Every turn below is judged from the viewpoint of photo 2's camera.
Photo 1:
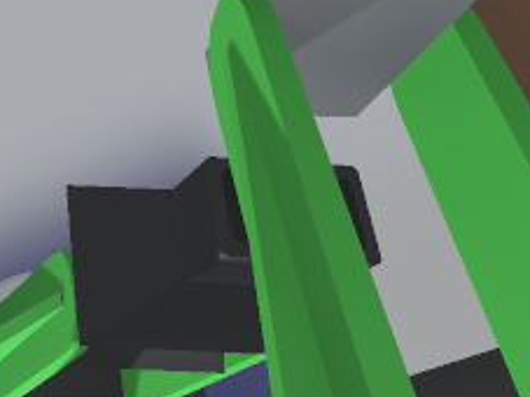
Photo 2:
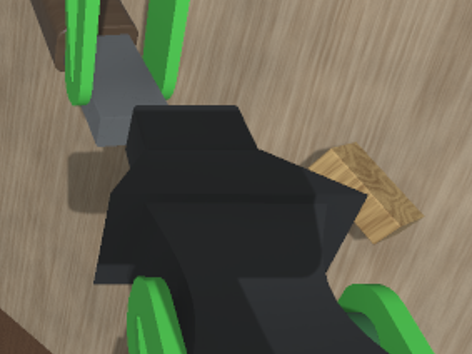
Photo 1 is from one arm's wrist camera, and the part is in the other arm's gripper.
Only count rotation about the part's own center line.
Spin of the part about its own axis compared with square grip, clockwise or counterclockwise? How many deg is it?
counterclockwise, 2°
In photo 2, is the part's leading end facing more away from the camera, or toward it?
away
